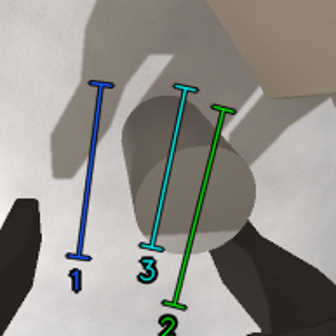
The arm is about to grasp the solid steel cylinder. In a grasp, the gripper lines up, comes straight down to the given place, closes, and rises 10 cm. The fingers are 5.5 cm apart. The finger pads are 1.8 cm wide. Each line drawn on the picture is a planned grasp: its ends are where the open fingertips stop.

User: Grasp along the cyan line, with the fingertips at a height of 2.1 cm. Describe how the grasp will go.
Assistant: It's held firmly, and lifts cleanly.
